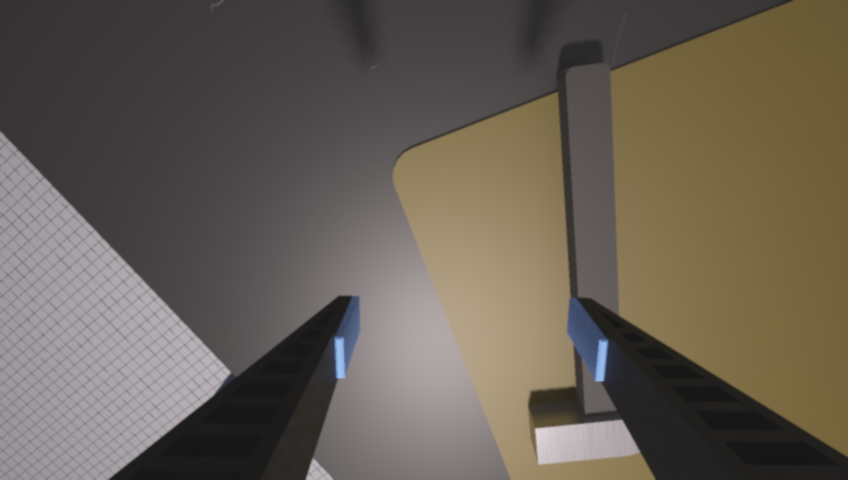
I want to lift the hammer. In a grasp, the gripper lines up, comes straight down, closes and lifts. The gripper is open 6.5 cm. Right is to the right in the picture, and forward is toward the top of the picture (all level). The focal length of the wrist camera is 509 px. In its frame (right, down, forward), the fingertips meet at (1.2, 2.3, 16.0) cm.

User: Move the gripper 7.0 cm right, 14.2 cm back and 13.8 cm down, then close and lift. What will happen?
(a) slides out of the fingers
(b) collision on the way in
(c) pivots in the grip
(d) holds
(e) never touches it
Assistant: b

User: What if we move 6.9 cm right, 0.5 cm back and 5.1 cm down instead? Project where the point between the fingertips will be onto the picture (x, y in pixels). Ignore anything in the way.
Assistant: (623, 279)

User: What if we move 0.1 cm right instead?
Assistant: (468, 314)

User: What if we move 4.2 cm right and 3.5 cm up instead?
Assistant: (642, 370)

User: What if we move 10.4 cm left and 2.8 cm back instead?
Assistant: (145, 391)

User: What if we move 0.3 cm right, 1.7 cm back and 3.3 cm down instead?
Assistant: (464, 320)

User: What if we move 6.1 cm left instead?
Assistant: (271, 312)

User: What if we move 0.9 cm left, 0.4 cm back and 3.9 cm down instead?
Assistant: (435, 283)

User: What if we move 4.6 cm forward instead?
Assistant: (466, 165)
